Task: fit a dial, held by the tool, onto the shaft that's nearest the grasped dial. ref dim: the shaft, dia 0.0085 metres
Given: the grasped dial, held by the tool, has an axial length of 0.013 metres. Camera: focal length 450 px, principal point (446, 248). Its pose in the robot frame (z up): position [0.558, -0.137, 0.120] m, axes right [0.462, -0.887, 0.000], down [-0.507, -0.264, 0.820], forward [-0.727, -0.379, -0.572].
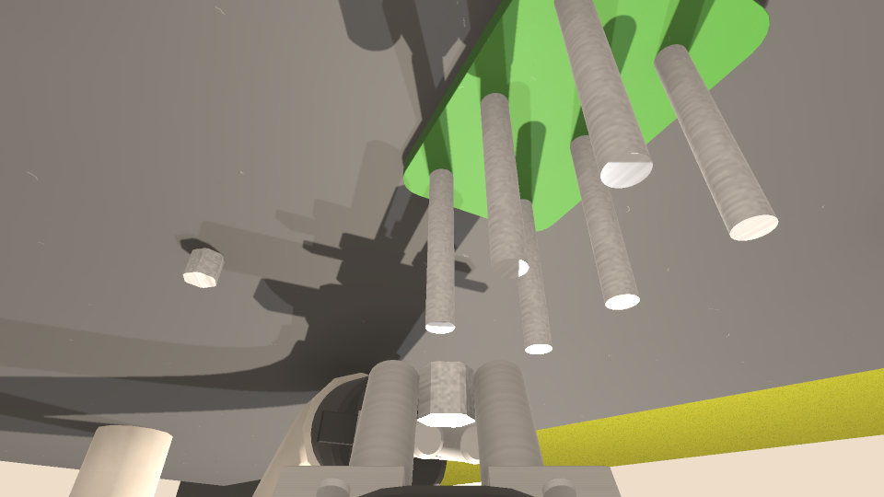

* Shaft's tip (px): (440, 327)
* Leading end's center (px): (446, 369)
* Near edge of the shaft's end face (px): (440, 320)
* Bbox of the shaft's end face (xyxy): [425, 321, 455, 333]
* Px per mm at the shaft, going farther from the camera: 1.5
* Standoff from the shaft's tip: 12.0 mm
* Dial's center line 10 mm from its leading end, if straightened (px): (446, 407)
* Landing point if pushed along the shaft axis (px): (446, 328)

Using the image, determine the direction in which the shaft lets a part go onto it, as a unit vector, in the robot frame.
[0.00, 0.00, -1.00]

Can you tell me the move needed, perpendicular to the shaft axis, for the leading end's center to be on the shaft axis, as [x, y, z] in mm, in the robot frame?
[-0.2, 1.9, 0.0]

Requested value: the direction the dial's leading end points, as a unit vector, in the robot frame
[0.00, 0.00, -1.00]
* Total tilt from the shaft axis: 0°
